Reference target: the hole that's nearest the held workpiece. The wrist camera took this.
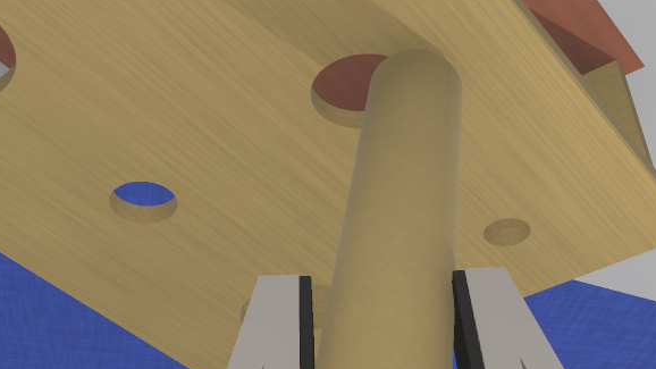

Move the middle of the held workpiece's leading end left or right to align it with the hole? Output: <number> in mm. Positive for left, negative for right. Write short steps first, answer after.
Tip at (415, 90), hole at (364, 92)
Gap along the axis ≈ 2.5 mm
Pushed straight in, it lands at (414, 78)
Its miss has a component of 50.5 px right
Scale that way ≈ 6.76 px/mm
Offset = 50.5 / 6.76 = 7.5 mm
=> +7.5

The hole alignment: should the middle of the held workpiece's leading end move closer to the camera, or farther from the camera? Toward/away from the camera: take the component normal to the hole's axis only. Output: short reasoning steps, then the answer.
Tip at (415, 90), hole at (364, 92)
Gap along the axis ≈ 2.5 mm
Pushed straight in, it lands at (414, 78)
Its miss has a component of 8.9 px closer to the camera
Scale that way ≈ 4.62 px/mm
Offset = 8.9 / 4.62 = 1.9 mm
=> farther

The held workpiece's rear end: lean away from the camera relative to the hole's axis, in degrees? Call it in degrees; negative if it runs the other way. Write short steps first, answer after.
If it were straight, the held workpiece would be seen about 47° from end-on
It's seen about 28° from end-on
Its rear end leans 47 - 28 = 19° closer to the camera, so its tip points farther from the camera
=> -19

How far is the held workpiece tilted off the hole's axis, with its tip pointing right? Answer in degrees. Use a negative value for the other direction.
+7

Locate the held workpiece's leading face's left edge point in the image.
(369, 92)

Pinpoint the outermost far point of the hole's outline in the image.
(369, 128)

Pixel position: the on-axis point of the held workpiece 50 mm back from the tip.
(390, 313)

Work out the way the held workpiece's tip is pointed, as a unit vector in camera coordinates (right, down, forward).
[0.16, -0.47, 0.87]
